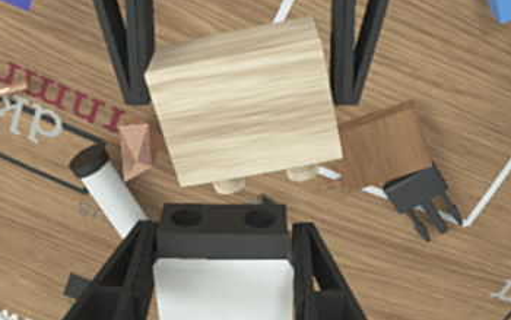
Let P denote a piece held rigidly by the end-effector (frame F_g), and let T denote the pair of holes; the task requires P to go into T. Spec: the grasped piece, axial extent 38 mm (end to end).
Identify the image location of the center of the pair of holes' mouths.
(223, 218)
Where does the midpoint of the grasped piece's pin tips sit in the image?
(267, 180)
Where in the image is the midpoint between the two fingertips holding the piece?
(241, 97)
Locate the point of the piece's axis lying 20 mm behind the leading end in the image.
(249, 111)
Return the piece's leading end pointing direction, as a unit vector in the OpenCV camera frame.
[0.21, 0.91, 0.36]
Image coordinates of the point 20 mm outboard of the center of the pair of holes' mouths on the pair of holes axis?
(220, 149)
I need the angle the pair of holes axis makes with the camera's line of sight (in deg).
56
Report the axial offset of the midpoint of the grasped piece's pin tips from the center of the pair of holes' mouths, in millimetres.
9.6
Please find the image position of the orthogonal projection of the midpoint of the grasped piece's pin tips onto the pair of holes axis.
(221, 186)
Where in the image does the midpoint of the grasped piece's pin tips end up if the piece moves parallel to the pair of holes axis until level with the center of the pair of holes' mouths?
(267, 211)
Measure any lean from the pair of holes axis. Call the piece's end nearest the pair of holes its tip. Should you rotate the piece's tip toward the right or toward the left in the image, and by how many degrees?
Toward the left, 12°
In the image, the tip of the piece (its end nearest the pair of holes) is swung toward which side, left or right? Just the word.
right
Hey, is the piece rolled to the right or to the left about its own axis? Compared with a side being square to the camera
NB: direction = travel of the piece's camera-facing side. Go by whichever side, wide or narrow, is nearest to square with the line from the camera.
left
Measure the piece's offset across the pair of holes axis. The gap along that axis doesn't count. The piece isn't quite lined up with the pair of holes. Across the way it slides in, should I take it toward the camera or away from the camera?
toward
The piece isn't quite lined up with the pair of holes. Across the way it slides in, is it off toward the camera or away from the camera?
away
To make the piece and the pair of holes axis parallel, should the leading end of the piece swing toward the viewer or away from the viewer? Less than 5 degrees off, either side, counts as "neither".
neither
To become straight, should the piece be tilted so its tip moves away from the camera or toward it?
It should be tilted so its tip moves toward the camera.
